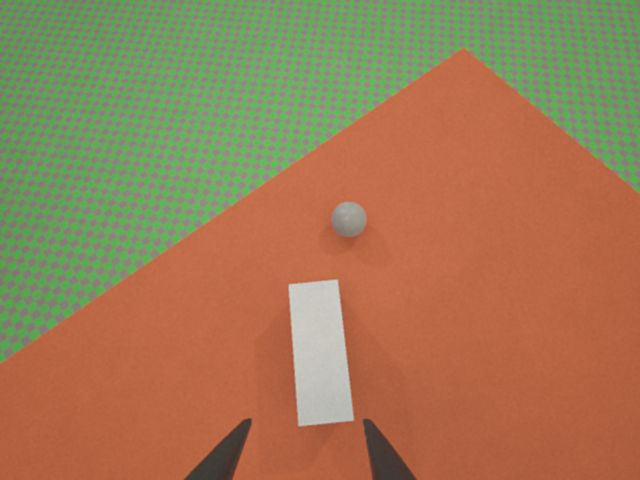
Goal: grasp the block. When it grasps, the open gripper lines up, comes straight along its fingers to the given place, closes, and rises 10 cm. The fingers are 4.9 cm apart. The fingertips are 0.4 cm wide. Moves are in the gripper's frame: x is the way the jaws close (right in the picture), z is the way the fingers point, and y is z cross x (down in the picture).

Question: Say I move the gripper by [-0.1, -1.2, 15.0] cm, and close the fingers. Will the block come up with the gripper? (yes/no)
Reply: yes
